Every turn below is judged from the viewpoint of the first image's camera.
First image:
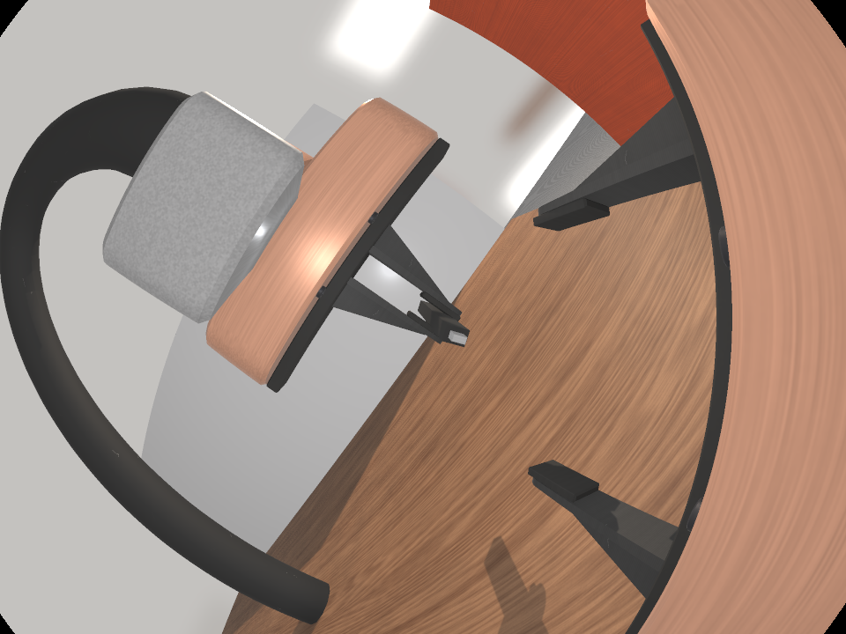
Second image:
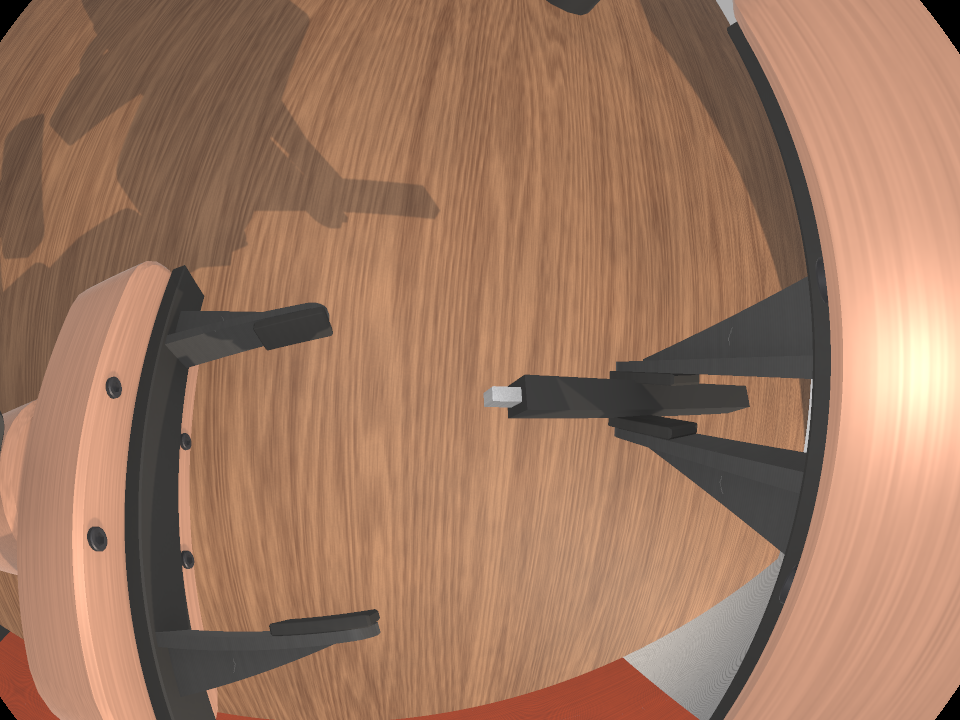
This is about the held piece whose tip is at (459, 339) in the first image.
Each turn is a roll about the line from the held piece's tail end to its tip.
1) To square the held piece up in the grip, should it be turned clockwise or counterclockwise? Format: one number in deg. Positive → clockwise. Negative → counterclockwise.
18.6
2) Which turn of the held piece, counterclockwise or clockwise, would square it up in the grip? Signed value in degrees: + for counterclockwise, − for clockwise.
-18.6
